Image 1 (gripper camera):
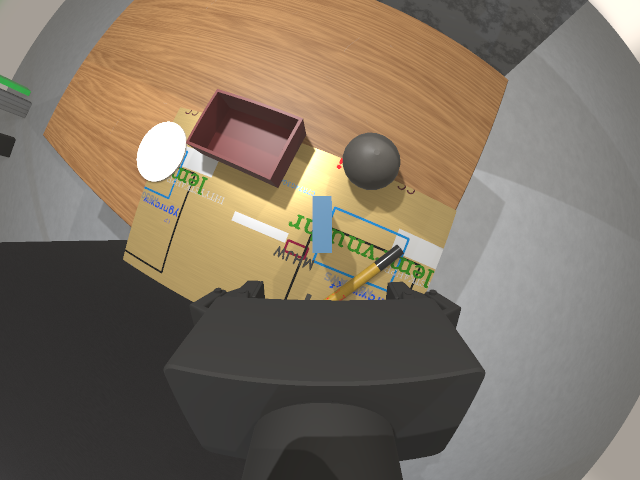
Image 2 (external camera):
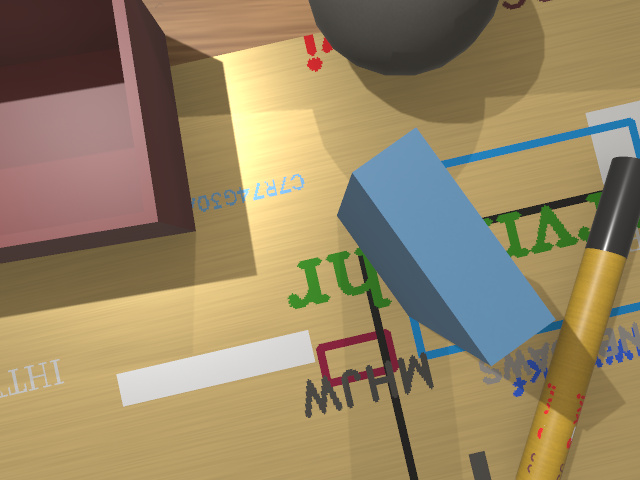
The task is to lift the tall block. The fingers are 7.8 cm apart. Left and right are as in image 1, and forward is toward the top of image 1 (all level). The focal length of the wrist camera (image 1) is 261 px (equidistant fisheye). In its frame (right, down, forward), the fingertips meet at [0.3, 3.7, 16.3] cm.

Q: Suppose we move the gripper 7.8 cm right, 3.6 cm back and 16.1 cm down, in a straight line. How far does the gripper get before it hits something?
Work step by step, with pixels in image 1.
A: Path of the gripper's tip: [325, 297] to [386, 295]
Height above the table: 19.2 cm to 3.1 cm
Nothing is in the way.
Answer: All the way

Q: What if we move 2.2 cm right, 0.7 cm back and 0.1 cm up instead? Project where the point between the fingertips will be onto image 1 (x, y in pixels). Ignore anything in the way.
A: [359, 307]

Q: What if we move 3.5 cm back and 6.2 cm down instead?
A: [325, 319]

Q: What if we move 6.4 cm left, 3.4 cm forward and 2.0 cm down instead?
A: [237, 243]

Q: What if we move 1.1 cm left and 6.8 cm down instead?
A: [313, 280]

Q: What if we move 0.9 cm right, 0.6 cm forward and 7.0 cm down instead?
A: [335, 273]

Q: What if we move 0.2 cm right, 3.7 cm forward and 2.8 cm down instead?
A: [328, 239]

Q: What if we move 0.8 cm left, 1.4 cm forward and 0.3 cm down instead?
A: [313, 275]

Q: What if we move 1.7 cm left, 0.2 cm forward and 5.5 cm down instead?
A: [305, 280]
